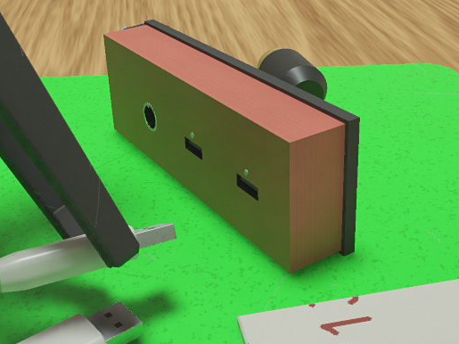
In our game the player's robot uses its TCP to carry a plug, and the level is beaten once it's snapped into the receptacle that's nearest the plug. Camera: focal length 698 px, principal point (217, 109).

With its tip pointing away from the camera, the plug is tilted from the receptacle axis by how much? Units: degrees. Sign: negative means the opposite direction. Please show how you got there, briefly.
If it were straight, the plug would be seen about 69° from end-on
It's seen about 71° from end-on
Its back end leans 71 - 69 = 2° away from the camera, so its tip points toward the camera
Final answer: -2
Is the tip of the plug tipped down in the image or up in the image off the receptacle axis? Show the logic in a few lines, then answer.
Tip at (168, 231)
30 mm back along its center line: (66, 258)
If it were straight, that would be at (70, 267)
The difference has a component of 10.2 px up in the image
At about 3.73 px/mm, that's 10.2 / 3.73 = 2.7 mm
Its back end leans asin(2.7 / 30) = 5° that way, so its tip points down in the image
Final answer: down
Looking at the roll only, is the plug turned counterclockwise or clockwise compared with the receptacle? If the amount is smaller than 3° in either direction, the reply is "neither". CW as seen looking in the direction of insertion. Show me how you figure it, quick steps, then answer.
Across its tip, its midline runs from (166, 223) to (169, 238)
Matched to the receptacle, that would run from (168, 224) to (168, 237)
So it's rolled about 29° counterclockwise
Final answer: counterclockwise
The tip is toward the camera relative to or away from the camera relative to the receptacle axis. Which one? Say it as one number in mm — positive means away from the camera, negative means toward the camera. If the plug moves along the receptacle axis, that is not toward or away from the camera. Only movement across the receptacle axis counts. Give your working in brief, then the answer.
Tip at (168, 231), receptacle at (247, 186)
Gap along the axis ≈ 33.3 mm
Pushed straight in, it lands at (262, 196)
Its miss has a component of 10.8 px toward the camera
Scale that way ≈ 1.52 px/mm
Offset = 10.8 / 1.52 = 7.1 mm
Final answer: -7.1
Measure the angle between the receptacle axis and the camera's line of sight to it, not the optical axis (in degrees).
62°
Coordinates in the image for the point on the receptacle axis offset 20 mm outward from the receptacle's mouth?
(193, 206)
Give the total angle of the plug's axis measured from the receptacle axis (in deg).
6°
